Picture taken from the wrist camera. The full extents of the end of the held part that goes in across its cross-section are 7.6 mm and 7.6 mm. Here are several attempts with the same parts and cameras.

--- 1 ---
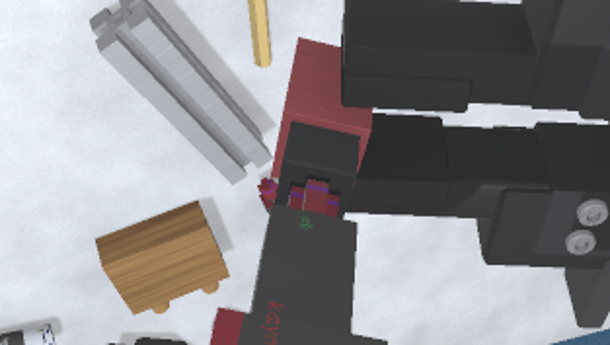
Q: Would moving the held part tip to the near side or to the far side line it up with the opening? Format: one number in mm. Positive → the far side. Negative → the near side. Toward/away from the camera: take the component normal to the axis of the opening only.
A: 0

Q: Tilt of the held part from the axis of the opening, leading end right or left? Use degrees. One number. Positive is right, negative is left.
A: 0

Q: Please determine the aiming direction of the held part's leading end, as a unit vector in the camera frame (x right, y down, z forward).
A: [0.04, -0.69, 0.72]

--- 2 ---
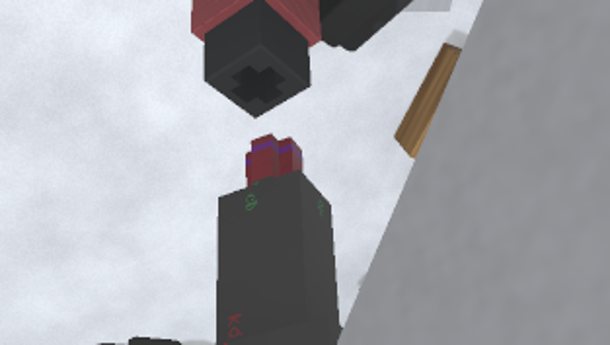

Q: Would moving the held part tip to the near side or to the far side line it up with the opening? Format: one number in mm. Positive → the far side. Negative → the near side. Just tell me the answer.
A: -3

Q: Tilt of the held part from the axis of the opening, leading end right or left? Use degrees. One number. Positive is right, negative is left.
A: 0

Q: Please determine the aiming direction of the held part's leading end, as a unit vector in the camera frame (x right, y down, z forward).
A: [-0.07, -0.86, 0.50]
